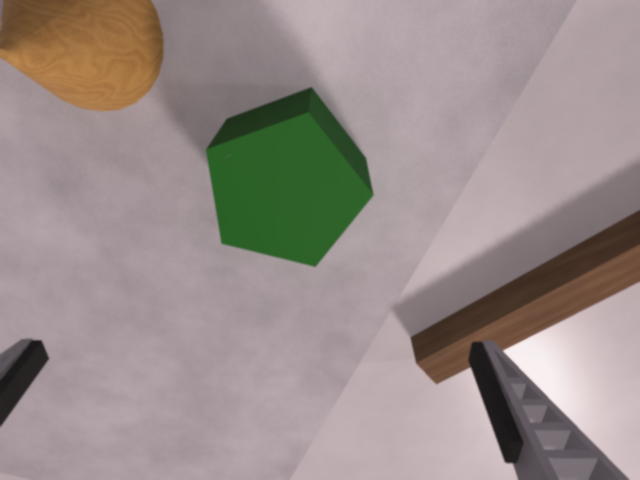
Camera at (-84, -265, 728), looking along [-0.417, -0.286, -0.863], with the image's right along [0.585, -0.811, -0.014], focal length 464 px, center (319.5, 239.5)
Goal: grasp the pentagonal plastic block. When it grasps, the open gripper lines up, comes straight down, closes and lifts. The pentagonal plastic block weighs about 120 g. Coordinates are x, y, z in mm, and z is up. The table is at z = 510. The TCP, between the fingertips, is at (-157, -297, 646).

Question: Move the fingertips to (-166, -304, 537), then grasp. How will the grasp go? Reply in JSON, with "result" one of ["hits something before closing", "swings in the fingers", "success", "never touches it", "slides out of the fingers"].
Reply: {"result": "success"}

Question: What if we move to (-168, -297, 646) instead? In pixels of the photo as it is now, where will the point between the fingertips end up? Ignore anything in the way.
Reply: (234, 374)

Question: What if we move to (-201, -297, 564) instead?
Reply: (228, 274)

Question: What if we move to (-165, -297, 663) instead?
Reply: (225, 428)

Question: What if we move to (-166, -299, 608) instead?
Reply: (263, 283)

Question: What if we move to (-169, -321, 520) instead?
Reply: (316, 205)

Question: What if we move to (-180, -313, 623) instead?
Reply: (270, 362)
